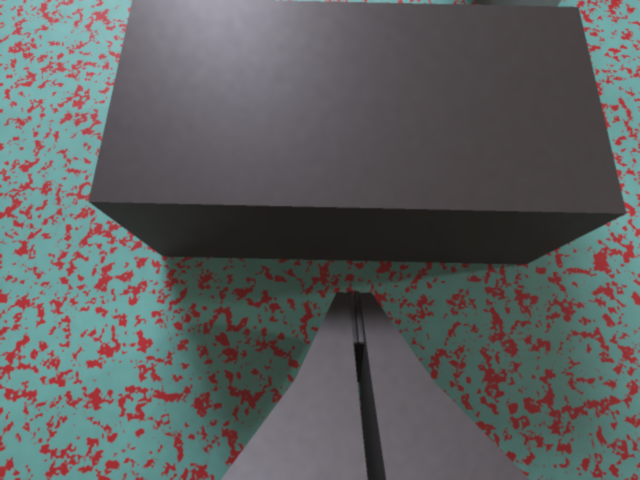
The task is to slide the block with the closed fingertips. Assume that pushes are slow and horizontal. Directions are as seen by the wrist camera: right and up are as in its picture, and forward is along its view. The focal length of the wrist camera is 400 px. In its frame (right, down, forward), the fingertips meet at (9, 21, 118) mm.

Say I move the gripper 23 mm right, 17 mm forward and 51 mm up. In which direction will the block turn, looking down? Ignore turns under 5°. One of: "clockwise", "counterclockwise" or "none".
counterclockwise

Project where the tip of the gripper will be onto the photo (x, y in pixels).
(417, 151)

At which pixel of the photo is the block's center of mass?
(349, 144)
